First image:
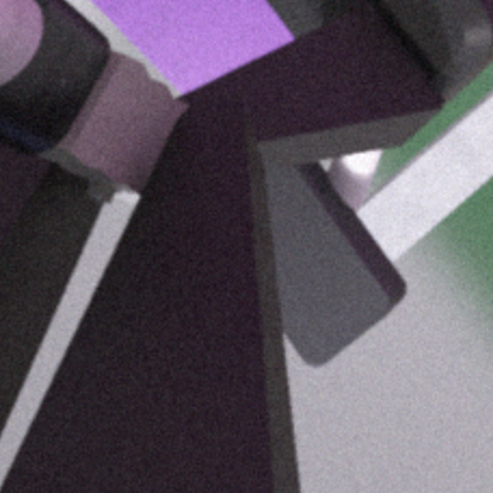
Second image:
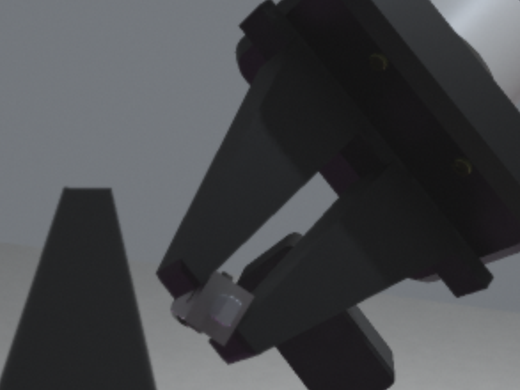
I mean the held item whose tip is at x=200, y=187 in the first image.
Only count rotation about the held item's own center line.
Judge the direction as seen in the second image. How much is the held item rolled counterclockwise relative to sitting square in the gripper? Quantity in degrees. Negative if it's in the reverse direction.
17

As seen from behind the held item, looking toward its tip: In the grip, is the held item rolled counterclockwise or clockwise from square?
clockwise

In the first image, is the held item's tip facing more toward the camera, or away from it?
away
